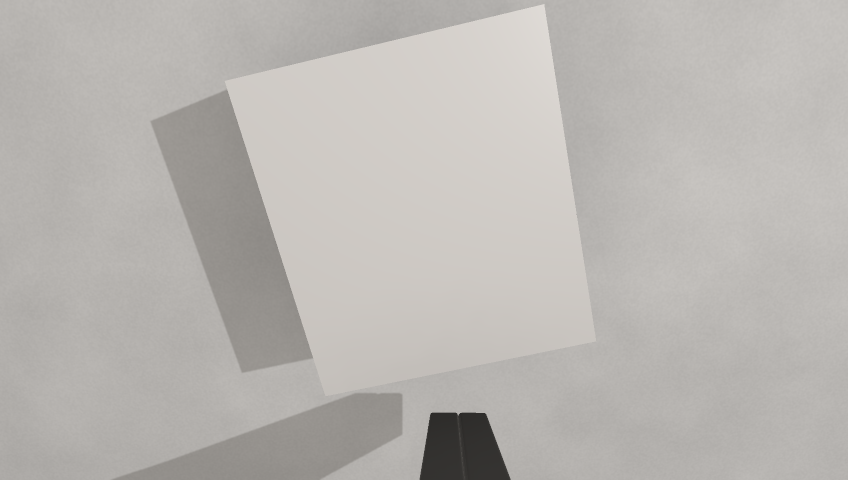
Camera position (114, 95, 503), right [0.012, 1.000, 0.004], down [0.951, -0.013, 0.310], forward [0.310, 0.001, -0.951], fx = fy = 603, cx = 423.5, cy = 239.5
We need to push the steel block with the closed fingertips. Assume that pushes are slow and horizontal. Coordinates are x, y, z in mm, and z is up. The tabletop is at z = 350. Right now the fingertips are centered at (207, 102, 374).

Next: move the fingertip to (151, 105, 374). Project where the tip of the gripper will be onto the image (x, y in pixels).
(468, 217)

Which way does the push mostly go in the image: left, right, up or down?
up

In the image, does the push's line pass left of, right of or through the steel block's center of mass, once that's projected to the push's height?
Right of it

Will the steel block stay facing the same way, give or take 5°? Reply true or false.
false
